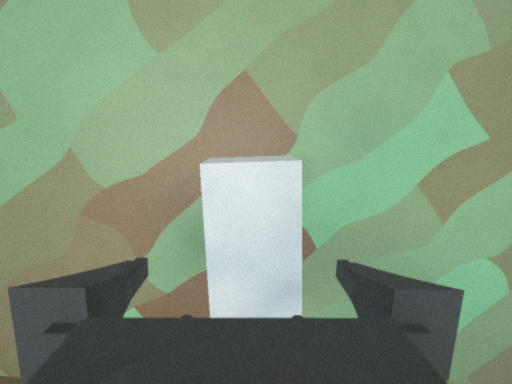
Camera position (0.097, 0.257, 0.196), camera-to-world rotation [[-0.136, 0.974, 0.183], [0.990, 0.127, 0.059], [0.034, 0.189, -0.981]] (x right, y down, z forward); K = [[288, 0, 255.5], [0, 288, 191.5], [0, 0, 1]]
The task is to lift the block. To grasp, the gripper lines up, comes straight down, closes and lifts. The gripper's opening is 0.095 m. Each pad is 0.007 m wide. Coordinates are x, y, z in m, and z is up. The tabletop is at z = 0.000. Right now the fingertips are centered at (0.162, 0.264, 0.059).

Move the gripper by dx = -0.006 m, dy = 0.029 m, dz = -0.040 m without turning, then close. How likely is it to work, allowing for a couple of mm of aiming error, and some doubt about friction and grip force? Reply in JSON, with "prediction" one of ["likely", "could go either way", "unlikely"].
{"prediction": "unlikely"}

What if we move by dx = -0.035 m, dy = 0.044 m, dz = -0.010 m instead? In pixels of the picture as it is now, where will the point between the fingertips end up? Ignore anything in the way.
(335, 206)

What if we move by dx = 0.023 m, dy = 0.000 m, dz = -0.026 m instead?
(238, 283)

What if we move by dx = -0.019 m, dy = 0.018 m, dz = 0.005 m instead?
(286, 239)

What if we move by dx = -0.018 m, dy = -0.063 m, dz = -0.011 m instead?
(128, 212)

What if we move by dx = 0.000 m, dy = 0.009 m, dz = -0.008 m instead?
(259, 262)

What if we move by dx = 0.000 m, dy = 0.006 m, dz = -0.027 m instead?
(252, 248)

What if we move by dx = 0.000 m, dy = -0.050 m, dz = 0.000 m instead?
(143, 256)
